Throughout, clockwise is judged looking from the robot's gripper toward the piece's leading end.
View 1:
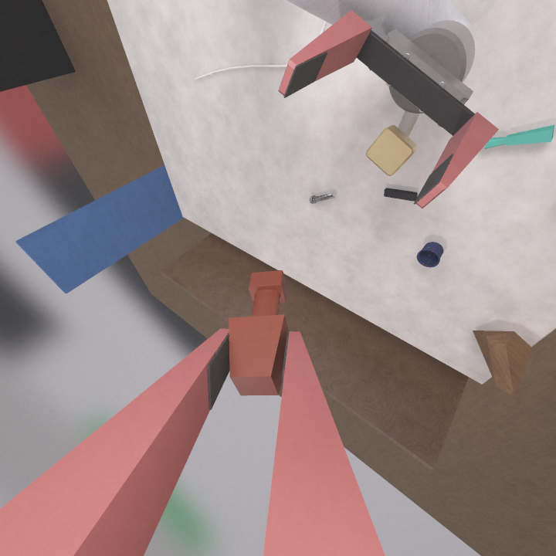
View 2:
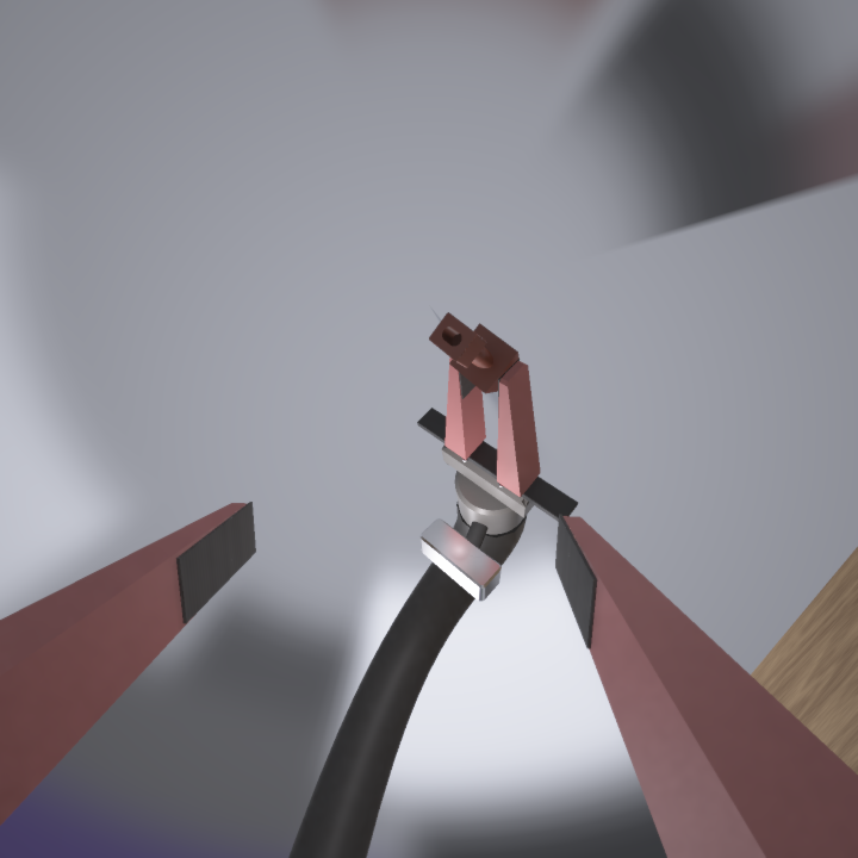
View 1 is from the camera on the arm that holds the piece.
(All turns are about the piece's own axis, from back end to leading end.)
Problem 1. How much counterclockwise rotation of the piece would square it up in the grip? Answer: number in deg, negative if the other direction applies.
-8
